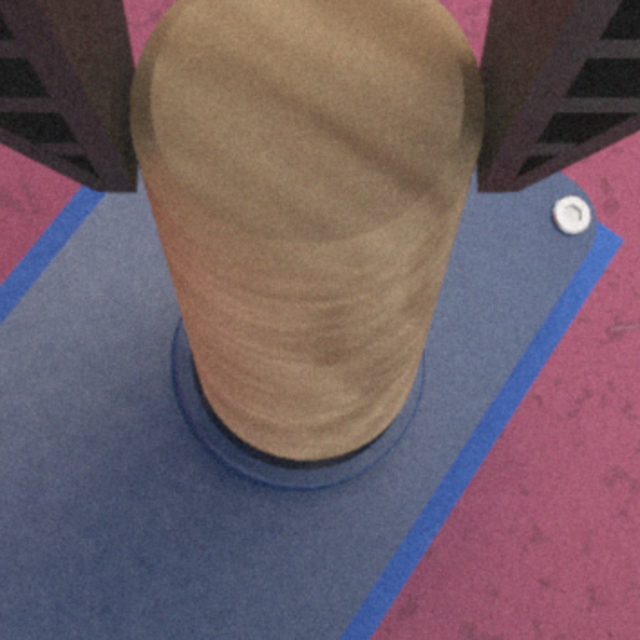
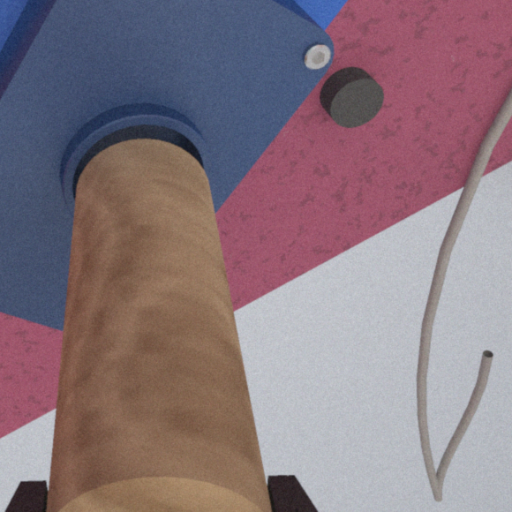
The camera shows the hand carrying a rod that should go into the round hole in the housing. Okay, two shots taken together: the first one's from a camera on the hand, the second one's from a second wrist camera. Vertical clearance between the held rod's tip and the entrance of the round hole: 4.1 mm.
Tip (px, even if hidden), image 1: (307, 351)
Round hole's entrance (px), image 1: (301, 357)
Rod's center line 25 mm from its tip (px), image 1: (307, 301)
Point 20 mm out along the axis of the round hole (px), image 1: (327, 327)
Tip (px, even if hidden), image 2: (142, 192)
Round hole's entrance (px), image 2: (138, 182)
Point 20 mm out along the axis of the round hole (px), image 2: (156, 235)
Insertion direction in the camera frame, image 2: [-0.15, -0.56, 0.82]
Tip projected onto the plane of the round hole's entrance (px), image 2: (139, 182)
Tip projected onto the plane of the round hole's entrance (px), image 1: (302, 357)
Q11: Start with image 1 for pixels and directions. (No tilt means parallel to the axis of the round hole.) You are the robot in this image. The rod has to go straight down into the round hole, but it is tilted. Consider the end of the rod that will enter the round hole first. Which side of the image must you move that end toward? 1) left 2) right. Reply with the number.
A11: 1
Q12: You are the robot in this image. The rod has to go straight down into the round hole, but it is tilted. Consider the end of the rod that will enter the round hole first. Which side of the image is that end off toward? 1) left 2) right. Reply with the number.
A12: 2
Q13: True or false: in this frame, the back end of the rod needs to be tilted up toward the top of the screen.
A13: False
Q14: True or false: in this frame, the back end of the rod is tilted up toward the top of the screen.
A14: True
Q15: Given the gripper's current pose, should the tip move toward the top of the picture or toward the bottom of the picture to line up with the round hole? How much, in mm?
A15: 0.0 mm
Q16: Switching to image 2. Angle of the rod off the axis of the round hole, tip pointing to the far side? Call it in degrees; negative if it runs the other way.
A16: 5
